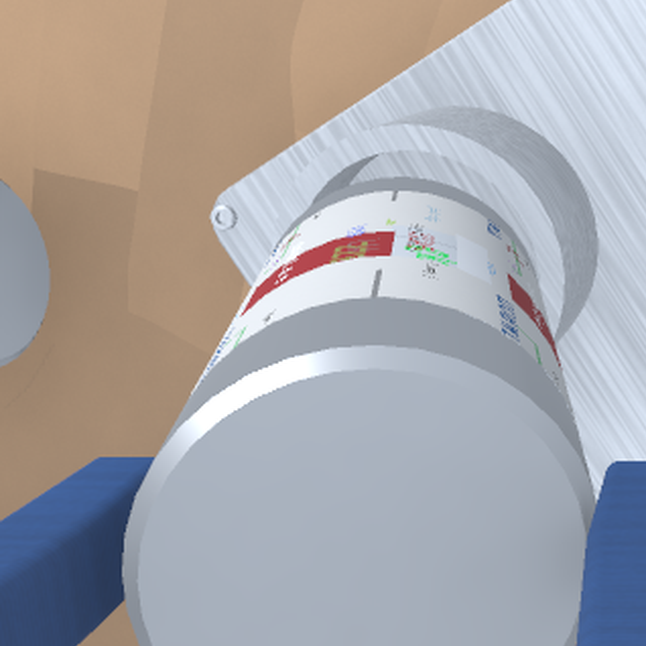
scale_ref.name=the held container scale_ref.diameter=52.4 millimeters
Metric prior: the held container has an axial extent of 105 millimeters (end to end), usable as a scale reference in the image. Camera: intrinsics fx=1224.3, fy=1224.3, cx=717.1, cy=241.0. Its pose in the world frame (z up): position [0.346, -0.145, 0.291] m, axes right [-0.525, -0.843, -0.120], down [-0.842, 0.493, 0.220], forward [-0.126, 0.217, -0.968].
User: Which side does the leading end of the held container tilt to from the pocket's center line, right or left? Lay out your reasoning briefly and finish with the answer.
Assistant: Leading end at [403, 308]
50 mm back along its center line: [392, 399]
If it were straight, that would be at [283, 396]
The difference has a component of 101.1 px right
At about 6.2 px/mm, that's 101.1 / 6.2 = 16.3 mm
Its rear end leans asin(16.3 / 50) = 19° that way, so its leading end points left
Answer: Left

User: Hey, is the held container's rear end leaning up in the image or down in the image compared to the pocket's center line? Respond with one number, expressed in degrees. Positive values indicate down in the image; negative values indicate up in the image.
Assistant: 1

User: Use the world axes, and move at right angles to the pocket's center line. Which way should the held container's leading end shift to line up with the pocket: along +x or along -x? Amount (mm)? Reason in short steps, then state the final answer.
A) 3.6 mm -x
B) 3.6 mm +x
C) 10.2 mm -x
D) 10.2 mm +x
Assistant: Move right ≈ -6.3 mm, along [-0.53, -0.85, 0.00]
Move down in the image ≈ -0.3 mm, along [-0.85, 0.53, 0.00]
x: -6.3 × -0.53 + -0.3 × -0.85 = 3.6 mm
Answer: B

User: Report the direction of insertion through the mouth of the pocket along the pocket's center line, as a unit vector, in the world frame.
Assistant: [0.00, 0.00, -1.00]

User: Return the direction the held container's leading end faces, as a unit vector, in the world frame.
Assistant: [0.18, 0.27, -0.95]

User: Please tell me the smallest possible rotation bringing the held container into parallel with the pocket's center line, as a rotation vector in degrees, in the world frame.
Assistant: [-16, 11, 0]
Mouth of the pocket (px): [415, 275]
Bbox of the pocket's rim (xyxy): [295, 151, 538, 394]
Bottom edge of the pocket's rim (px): [422, 394]
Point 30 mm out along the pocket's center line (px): [359, 314]
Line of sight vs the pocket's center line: 25°
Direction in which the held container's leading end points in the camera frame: [-0.21, -0.23, 0.95]
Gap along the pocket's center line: 23.7 mm
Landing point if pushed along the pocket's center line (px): [444, 277]
